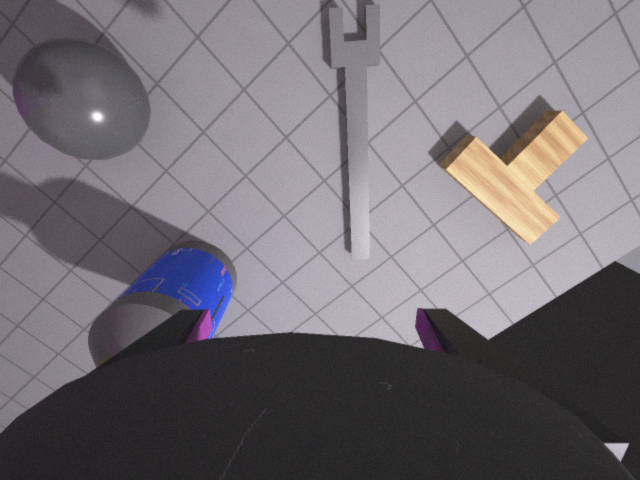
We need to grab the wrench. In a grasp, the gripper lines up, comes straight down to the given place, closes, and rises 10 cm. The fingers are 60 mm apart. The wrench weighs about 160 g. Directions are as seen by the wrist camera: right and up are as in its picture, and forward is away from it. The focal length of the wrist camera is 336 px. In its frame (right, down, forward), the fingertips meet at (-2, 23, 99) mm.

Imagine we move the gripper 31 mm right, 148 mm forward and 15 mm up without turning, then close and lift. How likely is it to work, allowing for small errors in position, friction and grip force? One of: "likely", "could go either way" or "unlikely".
unlikely
